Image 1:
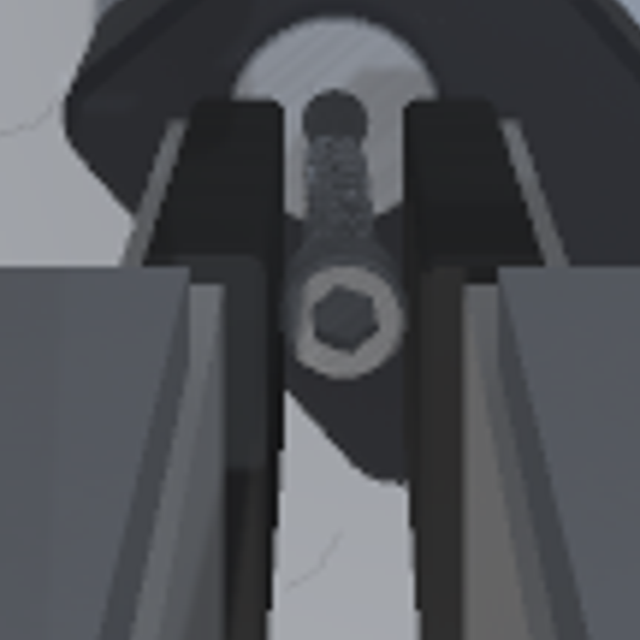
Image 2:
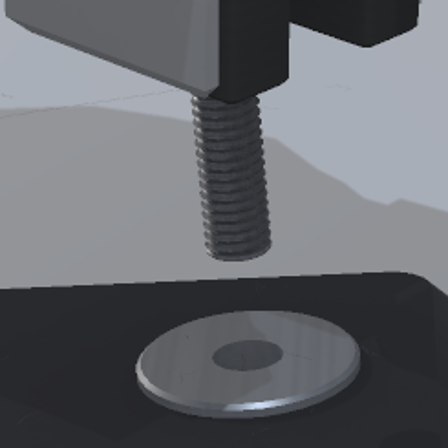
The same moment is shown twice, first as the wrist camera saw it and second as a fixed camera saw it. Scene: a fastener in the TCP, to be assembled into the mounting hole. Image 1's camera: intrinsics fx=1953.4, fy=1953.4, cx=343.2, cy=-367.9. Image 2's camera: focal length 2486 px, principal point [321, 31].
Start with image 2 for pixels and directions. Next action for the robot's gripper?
It's lined up and straight, so guide it straight in.
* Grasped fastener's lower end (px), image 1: [334, 165]
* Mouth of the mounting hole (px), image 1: [335, 122]
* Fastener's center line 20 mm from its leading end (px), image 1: [340, 259]
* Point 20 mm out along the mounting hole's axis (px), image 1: [334, 206]
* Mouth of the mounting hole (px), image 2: [247, 355]
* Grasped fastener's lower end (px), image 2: [238, 248]
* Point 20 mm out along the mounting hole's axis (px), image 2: [232, 145]
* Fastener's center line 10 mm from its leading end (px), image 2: [229, 143]
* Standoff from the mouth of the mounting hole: 10 mm
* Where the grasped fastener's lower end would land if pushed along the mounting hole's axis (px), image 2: [246, 354]
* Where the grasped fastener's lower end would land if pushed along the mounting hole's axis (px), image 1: [335, 124]

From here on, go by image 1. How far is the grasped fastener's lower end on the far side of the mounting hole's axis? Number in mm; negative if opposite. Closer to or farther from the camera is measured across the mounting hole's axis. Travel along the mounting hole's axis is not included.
0
